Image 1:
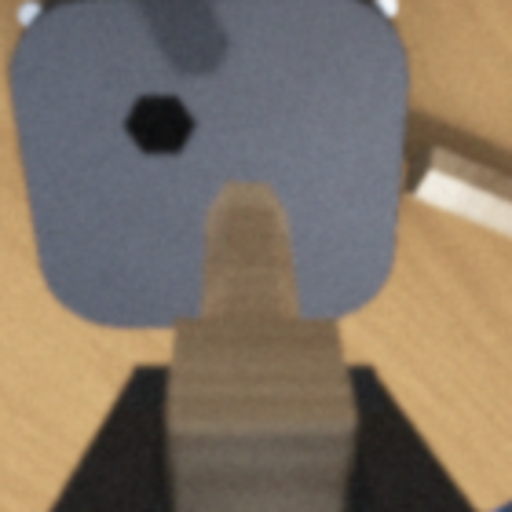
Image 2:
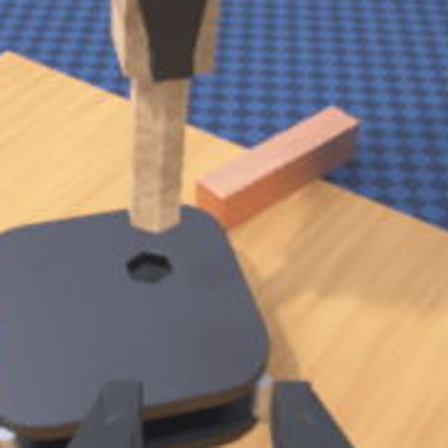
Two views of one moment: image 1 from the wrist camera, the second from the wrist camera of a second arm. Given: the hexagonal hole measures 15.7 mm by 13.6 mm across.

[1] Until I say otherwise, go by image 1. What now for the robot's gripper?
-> Swing the held peg's tail end 4° to the far side, pivoting on its tip. Twist it 3° counterclockwise, as seen from its tail end. Move the held peg 17.8 mm left. Then slide it straight in.
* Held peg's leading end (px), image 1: [246, 214]
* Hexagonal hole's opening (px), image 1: [160, 125]
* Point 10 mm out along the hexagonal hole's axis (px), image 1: [157, 146]
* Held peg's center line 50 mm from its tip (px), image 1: [254, 383]
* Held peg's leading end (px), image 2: [153, 215]
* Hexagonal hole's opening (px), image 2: [149, 266]
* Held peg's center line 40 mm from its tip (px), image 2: [159, 88]
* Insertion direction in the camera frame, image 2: [-0.01, 0.74, 0.67]
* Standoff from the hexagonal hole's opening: 36.1 mm
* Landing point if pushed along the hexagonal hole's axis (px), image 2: [157, 306]
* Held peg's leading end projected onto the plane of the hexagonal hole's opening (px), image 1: [242, 128]
